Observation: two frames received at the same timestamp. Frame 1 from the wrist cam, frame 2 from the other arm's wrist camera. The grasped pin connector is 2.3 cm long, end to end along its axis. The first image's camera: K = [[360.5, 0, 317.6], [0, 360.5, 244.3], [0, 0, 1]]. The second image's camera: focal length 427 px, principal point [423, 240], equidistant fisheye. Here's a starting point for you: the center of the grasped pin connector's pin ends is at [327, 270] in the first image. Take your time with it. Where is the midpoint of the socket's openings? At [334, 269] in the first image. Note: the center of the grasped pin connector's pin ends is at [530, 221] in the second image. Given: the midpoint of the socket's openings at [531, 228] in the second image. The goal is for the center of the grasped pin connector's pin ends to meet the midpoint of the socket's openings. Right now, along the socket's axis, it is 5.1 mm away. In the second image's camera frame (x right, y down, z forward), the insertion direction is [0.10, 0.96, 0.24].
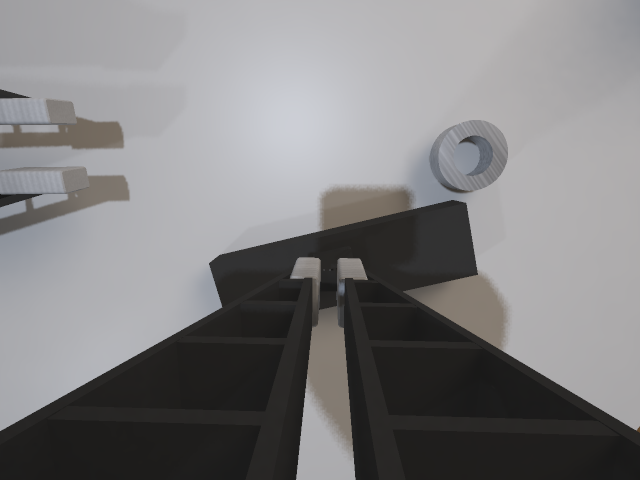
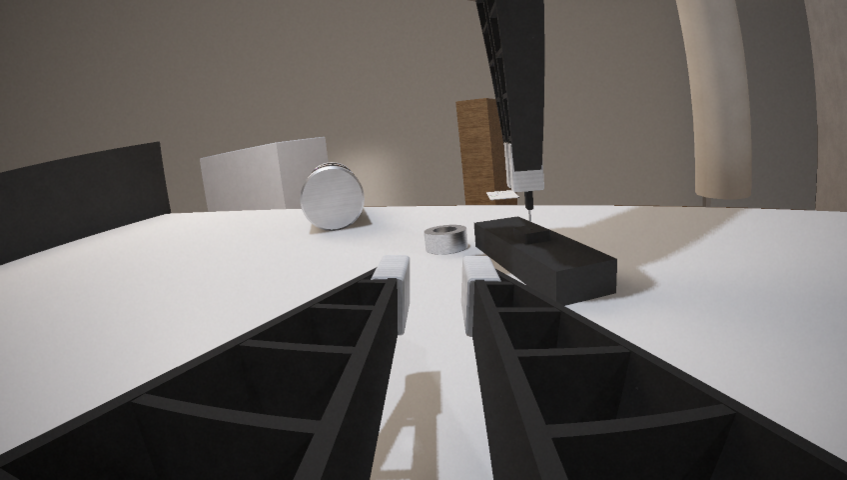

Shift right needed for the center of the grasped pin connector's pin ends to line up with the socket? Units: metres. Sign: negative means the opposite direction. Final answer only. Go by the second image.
+0.0005

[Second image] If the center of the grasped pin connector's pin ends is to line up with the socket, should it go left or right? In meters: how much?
right, 0.0005 m

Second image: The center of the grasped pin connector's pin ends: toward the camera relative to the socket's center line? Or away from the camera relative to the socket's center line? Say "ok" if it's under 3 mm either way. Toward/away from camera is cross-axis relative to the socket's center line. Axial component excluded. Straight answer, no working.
toward

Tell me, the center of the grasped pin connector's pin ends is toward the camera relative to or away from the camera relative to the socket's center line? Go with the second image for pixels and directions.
toward

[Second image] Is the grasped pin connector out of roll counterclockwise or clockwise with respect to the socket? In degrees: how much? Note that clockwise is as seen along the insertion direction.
Can't tell exactly from this view: probably between 34° clockwise and 1° clockwise. I'd look again from closer, or from another side.

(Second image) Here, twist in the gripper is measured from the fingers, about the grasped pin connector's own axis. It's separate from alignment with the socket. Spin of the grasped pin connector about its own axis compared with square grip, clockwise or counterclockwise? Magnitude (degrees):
Can't tell exactly from this view: somewhere between 26° clockwise and 6° counterclockwise. I'd look again from closer, or from another side.
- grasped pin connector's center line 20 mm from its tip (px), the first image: [328, 284]
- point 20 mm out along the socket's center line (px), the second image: [529, 193]
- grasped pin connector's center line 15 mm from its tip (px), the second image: [528, 194]
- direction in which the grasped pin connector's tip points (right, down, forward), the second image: [0.10, 0.97, 0.22]
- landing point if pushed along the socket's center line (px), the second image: [530, 230]
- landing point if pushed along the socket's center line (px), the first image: [327, 267]
